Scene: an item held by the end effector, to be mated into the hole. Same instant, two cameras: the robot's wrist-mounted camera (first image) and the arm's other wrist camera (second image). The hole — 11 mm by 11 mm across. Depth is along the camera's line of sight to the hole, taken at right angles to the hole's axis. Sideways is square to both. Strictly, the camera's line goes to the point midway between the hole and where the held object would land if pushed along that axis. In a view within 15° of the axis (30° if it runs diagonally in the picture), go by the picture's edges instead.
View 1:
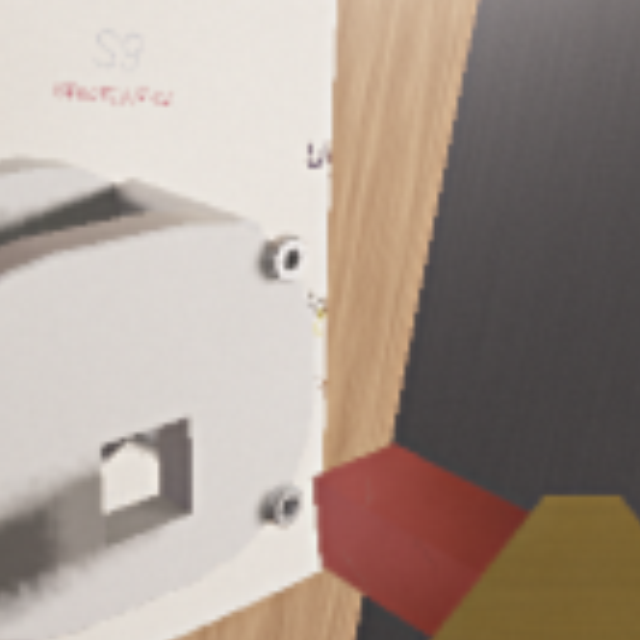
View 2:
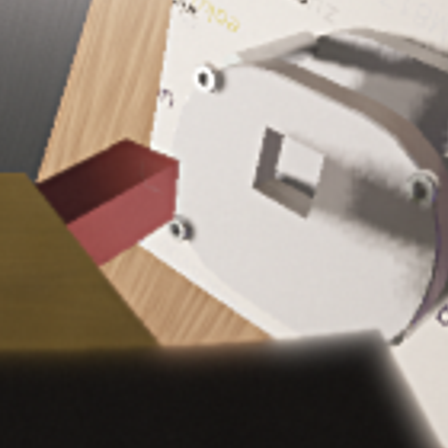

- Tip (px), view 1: (356, 504)
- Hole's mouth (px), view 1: (148, 481)
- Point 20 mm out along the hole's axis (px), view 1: (287, 559)
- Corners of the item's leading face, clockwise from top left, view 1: (311, 476), (393, 443), (398, 530), (319, 565)
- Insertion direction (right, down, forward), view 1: [-0.81, -0.19, 0.56]
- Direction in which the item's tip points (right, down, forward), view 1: [-0.72, -0.18, 0.67]
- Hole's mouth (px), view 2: (286, 172)
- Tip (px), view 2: (150, 178)
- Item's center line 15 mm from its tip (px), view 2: (79, 219)
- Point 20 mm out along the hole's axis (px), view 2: (196, 215)
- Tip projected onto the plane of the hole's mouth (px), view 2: (230, 146)
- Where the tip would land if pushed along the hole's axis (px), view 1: (234, 443)
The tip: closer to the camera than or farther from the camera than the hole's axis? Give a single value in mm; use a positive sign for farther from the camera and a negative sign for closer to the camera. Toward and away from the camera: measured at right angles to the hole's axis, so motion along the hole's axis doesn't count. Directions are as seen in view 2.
+8.5
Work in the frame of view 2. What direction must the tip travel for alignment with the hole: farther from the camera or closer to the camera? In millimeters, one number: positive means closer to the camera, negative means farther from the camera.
+8.5
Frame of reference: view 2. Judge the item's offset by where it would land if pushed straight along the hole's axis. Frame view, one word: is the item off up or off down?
up
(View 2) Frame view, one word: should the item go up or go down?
down
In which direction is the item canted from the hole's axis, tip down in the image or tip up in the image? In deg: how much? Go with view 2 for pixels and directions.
Up, 7°
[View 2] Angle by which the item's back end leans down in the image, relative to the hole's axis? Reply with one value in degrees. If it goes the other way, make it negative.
+7
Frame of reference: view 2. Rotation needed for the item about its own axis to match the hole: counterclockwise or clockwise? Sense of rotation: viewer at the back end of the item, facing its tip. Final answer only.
Clockwise
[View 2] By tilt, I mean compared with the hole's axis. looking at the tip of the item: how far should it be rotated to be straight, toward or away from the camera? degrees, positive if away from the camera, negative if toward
-4°
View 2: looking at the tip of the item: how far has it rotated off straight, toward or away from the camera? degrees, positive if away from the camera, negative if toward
+4°
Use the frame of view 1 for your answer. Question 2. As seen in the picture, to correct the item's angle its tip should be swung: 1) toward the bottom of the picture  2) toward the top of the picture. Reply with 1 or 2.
1
